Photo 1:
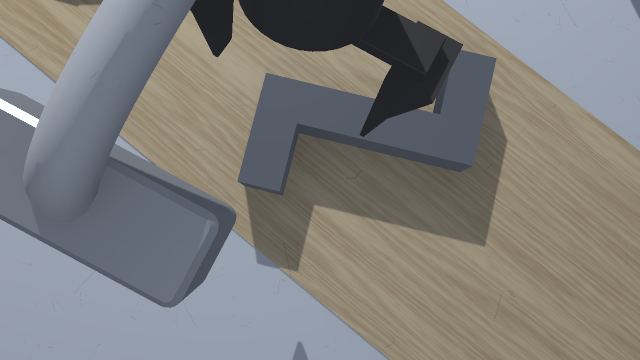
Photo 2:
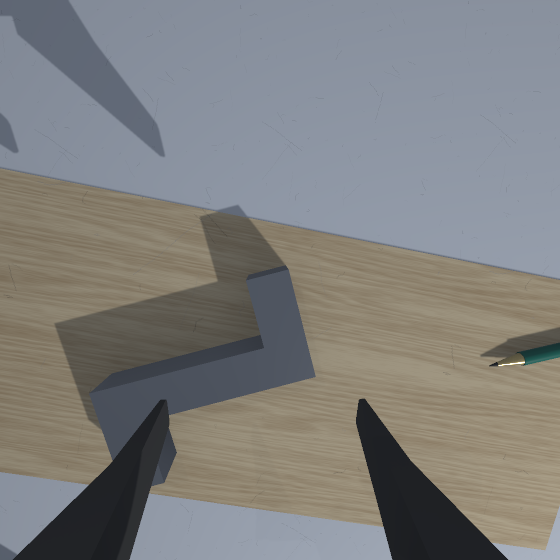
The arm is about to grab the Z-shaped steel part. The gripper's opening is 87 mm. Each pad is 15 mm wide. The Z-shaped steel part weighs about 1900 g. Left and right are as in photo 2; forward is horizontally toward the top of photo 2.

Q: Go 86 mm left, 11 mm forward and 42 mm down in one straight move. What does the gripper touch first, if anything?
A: Nothing
